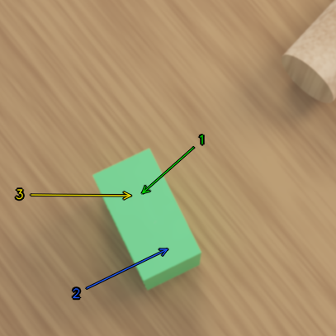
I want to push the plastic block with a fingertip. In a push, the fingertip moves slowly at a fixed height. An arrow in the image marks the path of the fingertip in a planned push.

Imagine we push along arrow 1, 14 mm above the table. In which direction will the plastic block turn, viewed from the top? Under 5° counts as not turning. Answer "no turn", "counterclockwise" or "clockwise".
counterclockwise
